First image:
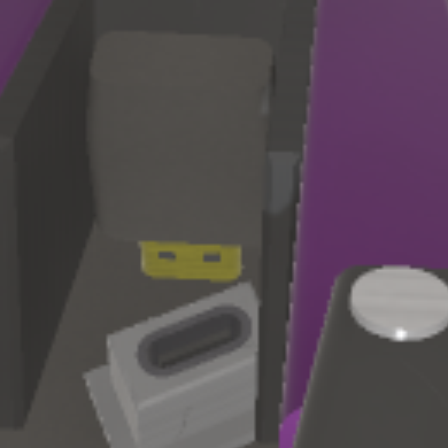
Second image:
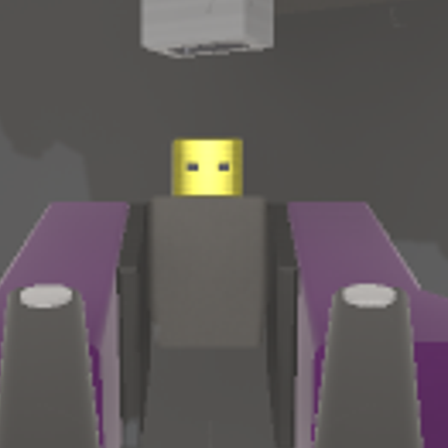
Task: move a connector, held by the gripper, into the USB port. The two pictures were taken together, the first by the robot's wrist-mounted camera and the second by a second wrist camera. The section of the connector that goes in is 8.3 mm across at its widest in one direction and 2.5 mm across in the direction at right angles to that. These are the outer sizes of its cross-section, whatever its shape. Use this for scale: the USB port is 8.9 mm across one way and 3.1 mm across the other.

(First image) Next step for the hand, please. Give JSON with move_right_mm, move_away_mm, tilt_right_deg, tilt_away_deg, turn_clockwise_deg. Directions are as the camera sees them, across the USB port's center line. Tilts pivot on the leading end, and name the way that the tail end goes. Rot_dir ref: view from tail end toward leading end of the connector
{"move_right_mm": -0.1, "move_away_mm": 0.2, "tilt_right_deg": 0, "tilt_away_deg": 0, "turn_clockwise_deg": -28}

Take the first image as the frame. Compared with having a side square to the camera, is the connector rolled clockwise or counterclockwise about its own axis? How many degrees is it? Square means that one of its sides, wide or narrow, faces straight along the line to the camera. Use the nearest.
Clockwise, 9.2 degrees

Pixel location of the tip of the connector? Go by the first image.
(192, 267)

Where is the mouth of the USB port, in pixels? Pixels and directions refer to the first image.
(195, 340)

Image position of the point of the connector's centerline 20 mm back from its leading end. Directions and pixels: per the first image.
(184, 105)

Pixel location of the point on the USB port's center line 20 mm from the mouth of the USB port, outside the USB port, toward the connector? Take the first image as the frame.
(188, 197)

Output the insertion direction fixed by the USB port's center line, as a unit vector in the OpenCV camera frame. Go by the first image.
[-0.05, 0.77, 0.64]

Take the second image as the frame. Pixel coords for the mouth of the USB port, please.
(208, 48)

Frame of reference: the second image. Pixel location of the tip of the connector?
(207, 139)

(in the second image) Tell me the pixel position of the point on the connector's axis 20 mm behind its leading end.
(208, 306)

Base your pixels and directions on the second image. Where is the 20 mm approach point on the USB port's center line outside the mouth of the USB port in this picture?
(208, 215)

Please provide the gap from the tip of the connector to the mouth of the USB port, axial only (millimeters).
11 mm

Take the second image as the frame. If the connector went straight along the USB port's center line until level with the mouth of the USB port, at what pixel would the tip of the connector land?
(207, 48)

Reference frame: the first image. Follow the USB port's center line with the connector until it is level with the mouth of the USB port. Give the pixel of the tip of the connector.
(195, 342)

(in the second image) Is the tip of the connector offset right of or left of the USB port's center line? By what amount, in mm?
0 mm
